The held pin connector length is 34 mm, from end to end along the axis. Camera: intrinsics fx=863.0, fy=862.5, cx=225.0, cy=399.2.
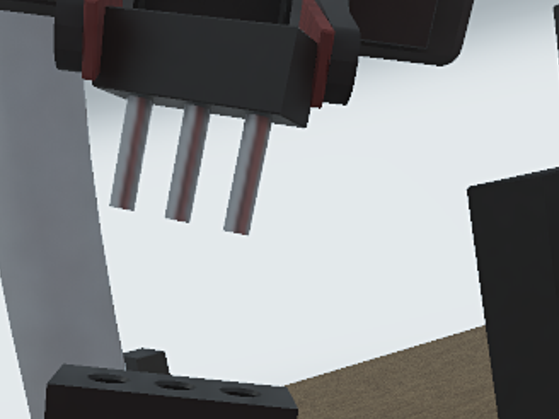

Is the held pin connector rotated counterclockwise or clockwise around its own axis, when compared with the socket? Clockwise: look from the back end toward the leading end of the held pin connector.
Clockwise

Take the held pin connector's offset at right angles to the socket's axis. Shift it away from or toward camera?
Toward

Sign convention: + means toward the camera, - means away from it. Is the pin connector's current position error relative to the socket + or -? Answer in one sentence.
The error is -.

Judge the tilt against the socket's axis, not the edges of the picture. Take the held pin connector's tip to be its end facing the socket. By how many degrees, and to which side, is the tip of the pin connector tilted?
5° to the left

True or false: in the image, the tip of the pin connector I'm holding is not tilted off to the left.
False

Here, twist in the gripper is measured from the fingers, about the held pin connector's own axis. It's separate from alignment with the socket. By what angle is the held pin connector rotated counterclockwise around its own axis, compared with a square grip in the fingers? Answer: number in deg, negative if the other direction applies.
-27

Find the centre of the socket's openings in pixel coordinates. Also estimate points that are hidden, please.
(174, 385)

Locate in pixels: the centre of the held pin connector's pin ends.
(177, 220)

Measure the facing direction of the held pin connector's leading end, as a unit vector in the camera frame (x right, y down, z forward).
[-0.20, 0.96, 0.20]

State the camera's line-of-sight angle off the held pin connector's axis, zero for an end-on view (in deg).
89°

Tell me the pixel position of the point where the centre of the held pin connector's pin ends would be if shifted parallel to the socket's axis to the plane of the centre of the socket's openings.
(161, 376)

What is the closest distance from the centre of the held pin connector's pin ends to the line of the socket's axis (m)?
0.008 m
